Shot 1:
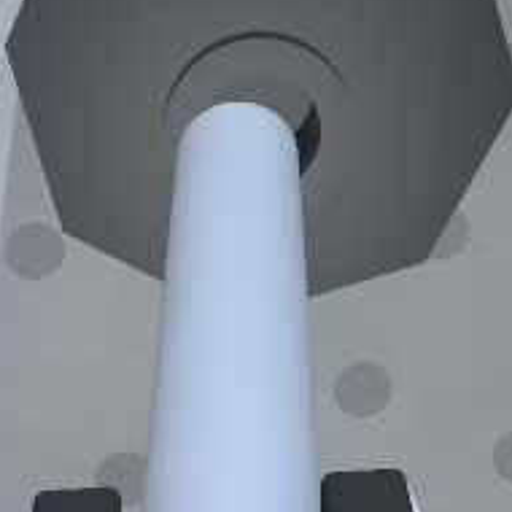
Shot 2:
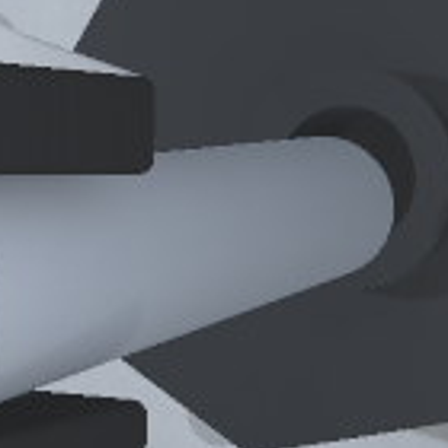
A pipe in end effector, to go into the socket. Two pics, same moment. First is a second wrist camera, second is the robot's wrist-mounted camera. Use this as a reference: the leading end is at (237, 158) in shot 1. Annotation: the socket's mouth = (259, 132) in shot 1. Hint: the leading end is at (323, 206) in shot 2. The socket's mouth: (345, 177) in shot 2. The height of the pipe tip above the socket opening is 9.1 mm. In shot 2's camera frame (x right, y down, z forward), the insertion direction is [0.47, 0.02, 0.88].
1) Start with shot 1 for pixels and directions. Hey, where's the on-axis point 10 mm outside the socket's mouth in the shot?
(262, 155)
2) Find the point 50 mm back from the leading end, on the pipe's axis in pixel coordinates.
(234, 355)
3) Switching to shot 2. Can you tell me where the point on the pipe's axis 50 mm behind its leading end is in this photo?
(188, 237)
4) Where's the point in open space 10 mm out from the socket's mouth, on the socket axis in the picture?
(317, 177)
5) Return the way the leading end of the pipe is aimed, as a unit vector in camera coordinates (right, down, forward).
[0.39, -0.02, 0.92]
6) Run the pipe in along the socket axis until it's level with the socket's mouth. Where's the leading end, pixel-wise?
(348, 205)
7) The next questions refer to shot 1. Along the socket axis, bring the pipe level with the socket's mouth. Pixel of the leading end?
(235, 137)
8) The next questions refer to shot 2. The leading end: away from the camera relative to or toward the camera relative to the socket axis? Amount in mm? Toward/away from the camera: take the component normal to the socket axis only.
0 mm
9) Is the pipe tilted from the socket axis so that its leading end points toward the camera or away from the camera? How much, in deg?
Away, 5°
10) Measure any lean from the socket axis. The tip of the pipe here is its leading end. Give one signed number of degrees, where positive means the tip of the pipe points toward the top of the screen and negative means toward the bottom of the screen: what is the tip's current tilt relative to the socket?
3
